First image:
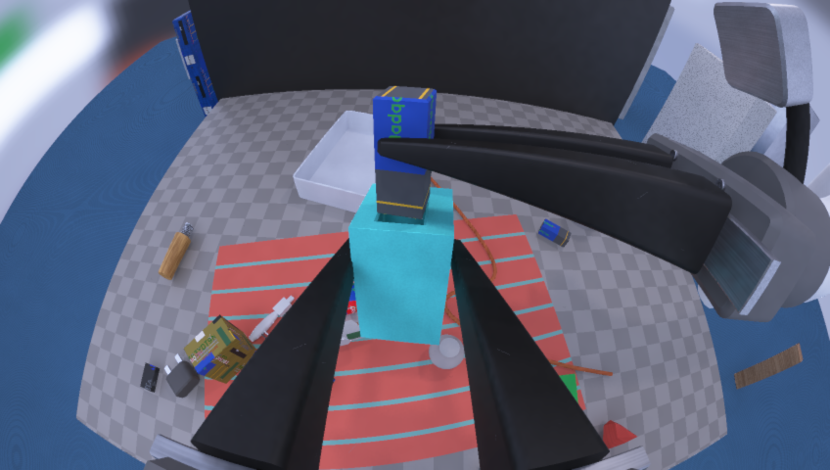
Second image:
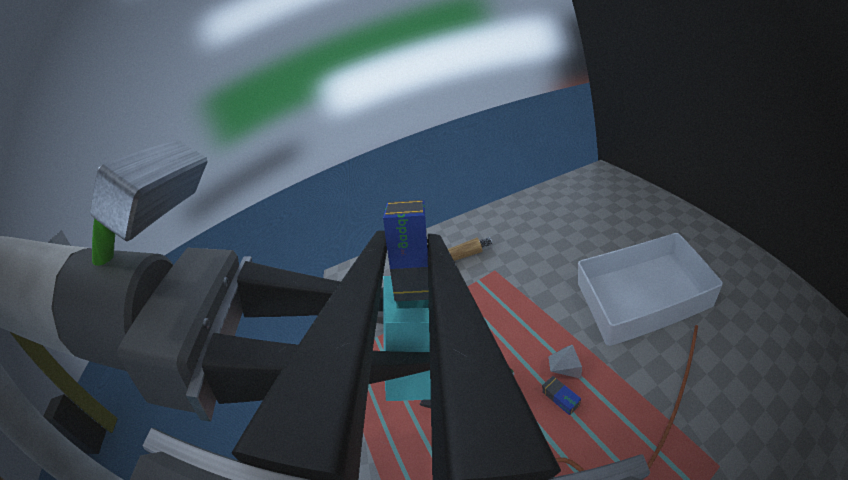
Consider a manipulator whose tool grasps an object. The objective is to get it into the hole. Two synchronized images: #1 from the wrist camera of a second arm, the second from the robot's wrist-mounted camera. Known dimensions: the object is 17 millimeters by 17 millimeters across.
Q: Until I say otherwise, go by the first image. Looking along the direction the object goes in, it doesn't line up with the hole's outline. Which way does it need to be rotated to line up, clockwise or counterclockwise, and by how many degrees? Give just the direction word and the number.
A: counterclockwise 6
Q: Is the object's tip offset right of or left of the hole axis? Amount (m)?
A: right, 0.001 m
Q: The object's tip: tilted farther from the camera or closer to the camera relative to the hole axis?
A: farther
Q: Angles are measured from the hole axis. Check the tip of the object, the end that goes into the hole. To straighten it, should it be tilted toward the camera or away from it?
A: Toward the camera
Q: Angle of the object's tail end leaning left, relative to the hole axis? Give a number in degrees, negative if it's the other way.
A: +1
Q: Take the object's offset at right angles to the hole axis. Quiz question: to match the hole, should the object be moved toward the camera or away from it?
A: Away from it
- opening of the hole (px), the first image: x=402, y=211
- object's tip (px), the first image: x=404, y=204
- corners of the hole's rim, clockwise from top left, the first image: x=384, y=200, x=426, y=203, x=423, y=223, x=376, y=220
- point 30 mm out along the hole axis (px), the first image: x=404, y=137
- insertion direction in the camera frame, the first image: [-0.04, 0.84, 0.54]
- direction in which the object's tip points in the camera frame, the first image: [-0.03, 0.76, 0.65]
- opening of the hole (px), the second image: x=415, y=295
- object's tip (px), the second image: x=412, y=290
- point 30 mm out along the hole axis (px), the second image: x=419, y=242
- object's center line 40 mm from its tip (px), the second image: x=405, y=216
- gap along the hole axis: 0.004 m
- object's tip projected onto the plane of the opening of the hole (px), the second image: x=412, y=296
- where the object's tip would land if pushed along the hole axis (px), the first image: x=404, y=213
